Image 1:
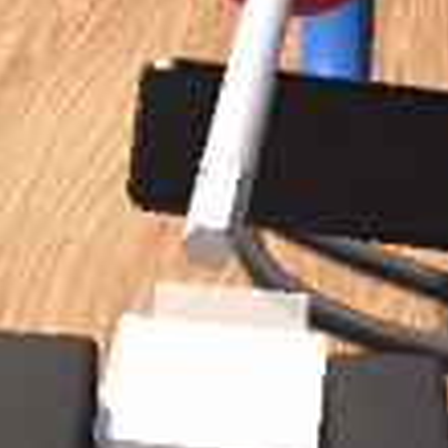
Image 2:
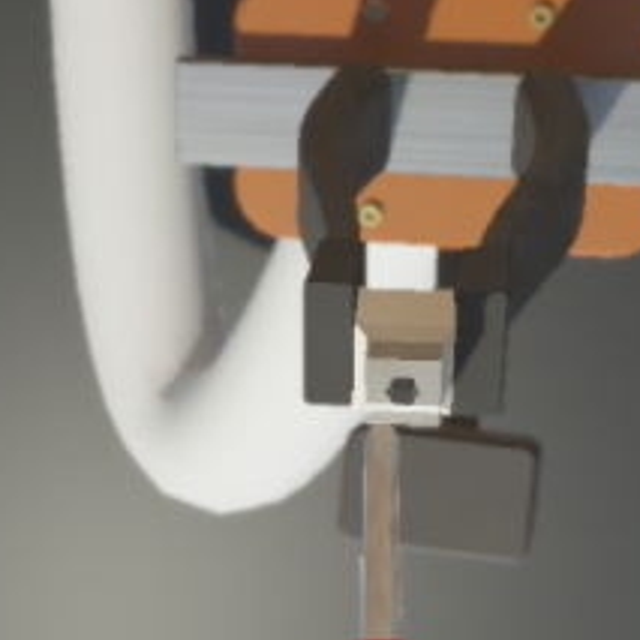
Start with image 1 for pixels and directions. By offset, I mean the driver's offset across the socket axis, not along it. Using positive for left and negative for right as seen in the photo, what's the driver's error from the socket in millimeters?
+2.8 mm

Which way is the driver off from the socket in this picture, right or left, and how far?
Left, 2.8 mm

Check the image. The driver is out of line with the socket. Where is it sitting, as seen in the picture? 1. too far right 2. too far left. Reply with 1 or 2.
2

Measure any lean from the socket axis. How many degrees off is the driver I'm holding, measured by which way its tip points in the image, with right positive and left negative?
-2°

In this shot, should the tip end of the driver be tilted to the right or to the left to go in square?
It should be tilted to the right.

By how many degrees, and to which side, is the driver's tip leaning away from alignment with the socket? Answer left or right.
2 degrees, left

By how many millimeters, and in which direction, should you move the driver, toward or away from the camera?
1.2 mm away from the camera

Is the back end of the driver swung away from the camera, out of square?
No

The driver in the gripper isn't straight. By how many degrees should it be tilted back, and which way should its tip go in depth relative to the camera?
2°, tip toward the camera

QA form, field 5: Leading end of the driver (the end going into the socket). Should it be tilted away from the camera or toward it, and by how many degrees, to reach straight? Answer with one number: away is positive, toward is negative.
-2°
